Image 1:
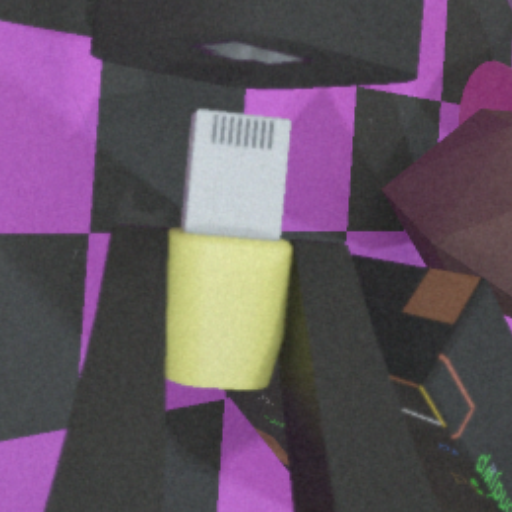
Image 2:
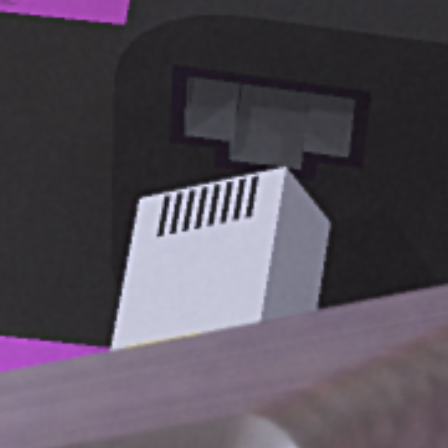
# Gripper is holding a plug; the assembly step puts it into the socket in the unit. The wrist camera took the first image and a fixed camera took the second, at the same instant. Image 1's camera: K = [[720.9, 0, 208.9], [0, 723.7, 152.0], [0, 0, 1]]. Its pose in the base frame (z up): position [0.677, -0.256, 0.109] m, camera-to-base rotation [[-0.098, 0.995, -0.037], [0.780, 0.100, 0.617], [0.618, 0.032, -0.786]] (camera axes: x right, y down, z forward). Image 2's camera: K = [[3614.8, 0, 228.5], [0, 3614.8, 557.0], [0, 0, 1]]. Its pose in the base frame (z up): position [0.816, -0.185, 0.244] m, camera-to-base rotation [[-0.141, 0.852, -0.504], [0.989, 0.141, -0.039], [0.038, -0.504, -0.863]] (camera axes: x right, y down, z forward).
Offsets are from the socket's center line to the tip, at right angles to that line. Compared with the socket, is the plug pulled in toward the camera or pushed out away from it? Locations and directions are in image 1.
Pulled in

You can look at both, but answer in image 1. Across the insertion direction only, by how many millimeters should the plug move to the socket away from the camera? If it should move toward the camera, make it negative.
+0.9 mm

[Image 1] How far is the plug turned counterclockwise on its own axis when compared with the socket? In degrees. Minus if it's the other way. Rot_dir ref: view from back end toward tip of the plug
31
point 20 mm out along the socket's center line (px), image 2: [228, 350]
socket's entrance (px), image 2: [268, 117]
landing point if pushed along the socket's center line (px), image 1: [246, 51]
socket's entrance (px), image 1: [253, 53]
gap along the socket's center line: 8.2 mm
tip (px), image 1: [240, 115]

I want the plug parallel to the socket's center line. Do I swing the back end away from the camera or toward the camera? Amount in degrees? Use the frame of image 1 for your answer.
0°
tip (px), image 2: [235, 207]
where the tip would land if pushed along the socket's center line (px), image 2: [251, 114]
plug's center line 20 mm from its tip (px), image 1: [224, 274]
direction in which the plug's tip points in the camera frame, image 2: [0.14, -0.85, 0.50]

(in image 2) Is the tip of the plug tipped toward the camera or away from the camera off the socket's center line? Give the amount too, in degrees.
0°
